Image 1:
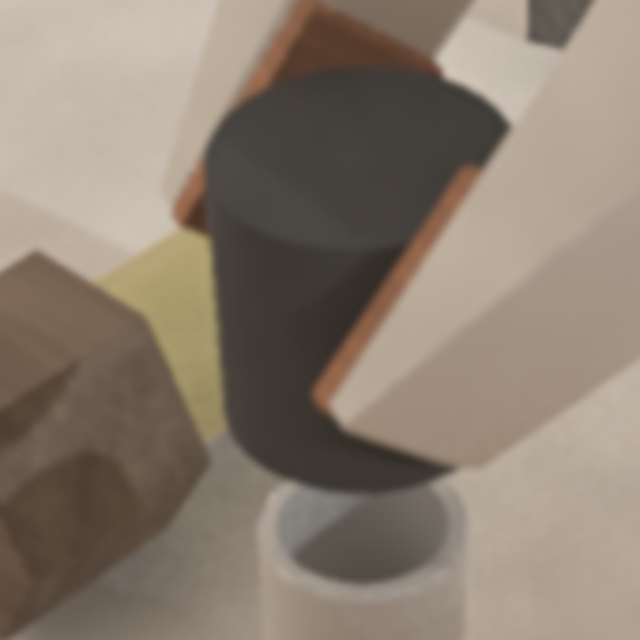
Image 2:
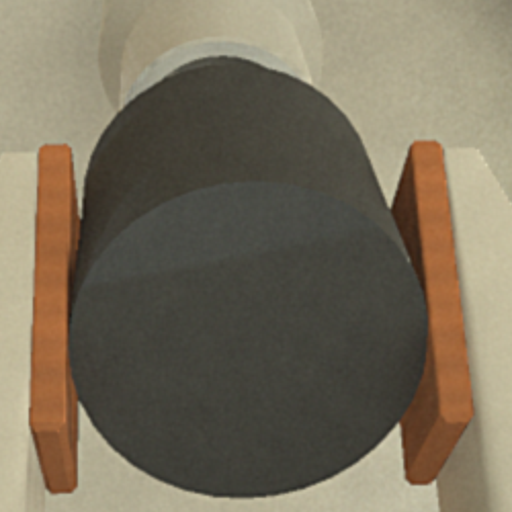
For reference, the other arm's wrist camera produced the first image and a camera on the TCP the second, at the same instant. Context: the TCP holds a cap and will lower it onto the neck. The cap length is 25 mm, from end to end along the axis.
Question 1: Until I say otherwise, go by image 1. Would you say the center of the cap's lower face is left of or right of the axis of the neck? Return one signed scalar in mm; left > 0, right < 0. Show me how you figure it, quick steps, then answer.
Leading end at (365, 400), neck at (363, 523)
Gap along the axis ≈ 14.4 mm
Pushed straight on, it lands at (367, 522)
Its miss has a component of 4.1 px right
Scale that way ≈ 10.79 px/mm
Offset = 4.1 / 10.79 = 0.4 mm
Final answer: -0.4

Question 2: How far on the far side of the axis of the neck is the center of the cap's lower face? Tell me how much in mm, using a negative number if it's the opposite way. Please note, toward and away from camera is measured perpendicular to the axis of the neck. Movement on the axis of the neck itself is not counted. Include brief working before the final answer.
Image 1: leading end at (365, 400), neck at (363, 523)
Image 2: leading end at (229, 201), neck at (221, 135)
Let g be the gap along the axis, d the offset away from image 1's camera, and s the offset to the right in image 1
s ≈ 0.4 mm
In image 1 it looks 10.7 mm out along the axis: 0.73 g + 0.68 d = 10.7
In image 2 it looks -0.1 mm across the axis (right is positive): 0.83 d - 0.56 s = -0.1
Solving: g = 14.5 mm, d = 0.1 mm
Final answer: 0.1
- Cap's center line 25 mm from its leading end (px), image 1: (360, 155)
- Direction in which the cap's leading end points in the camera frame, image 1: [0.06, 0.64, 0.77]
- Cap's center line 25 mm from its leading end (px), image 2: (249, 346)
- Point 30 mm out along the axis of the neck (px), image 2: (240, 279)
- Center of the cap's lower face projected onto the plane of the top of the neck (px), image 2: (221, 140)

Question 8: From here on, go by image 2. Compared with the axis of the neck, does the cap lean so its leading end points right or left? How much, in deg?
0°
